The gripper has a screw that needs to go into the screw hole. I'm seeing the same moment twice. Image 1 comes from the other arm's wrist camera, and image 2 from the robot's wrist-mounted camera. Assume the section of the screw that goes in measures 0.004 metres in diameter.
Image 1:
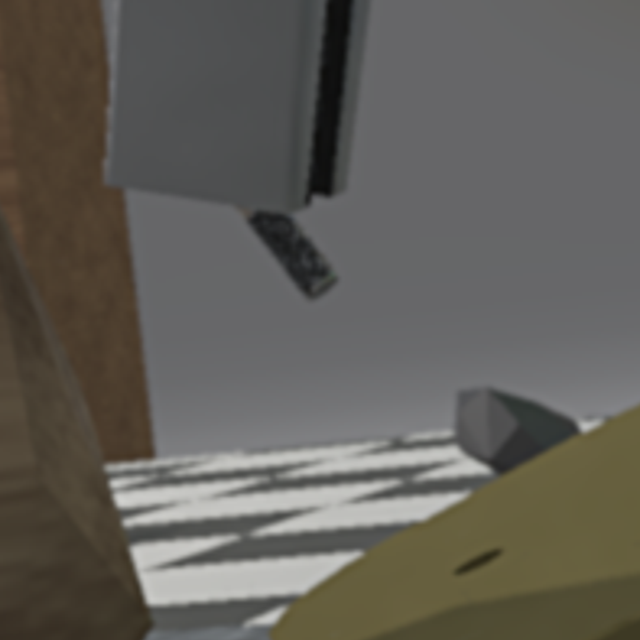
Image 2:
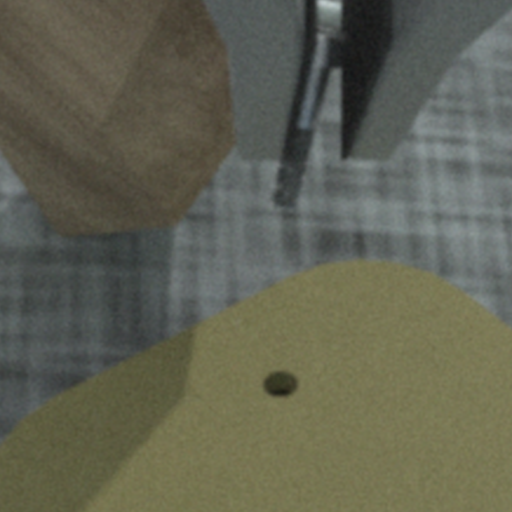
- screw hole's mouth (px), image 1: [479, 561]
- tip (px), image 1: [323, 288]
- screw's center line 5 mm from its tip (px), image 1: [292, 248]
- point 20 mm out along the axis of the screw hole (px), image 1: [386, 373]
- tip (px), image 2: [282, 204]
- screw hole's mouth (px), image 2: [280, 384]
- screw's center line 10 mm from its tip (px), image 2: [302, 120]
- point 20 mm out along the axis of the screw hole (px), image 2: [282, 277]
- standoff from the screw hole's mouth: 29.8 mm
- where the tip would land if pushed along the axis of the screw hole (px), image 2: [279, 375]
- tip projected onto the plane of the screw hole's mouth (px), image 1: [462, 568]
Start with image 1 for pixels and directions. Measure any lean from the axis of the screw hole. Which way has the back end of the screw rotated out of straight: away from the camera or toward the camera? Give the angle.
Away from the camera, 19°
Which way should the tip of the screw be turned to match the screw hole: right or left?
Left
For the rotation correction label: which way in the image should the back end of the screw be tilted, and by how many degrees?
Right, 11°
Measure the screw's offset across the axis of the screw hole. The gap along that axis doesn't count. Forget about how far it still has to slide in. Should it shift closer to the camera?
Yes
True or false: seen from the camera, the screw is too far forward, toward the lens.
False
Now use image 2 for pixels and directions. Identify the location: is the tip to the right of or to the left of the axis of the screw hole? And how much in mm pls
0.1 mm left
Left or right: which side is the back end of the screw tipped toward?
Right
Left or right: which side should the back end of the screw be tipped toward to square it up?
Left
